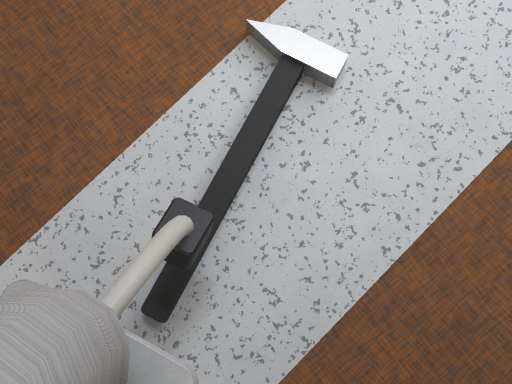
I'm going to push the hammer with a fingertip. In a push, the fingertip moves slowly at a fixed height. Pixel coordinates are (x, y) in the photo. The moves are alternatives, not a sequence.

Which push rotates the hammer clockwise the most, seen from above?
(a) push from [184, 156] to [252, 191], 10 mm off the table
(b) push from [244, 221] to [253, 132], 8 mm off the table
(b)

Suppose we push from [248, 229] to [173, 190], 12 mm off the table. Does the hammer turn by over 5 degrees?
Yes.

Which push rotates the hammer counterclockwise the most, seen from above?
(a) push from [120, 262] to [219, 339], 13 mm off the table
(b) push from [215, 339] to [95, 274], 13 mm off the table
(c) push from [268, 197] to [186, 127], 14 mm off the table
(a)

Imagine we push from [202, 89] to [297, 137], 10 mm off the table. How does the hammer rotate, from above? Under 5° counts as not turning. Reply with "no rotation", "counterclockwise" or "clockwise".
counterclockwise

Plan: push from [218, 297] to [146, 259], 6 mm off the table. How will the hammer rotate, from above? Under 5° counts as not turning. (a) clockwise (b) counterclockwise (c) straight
a

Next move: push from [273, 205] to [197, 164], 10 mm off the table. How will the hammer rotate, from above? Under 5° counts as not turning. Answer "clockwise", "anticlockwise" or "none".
clockwise

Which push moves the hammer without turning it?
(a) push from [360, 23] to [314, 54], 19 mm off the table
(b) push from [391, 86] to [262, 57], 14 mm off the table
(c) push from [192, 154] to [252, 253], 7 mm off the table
(a)
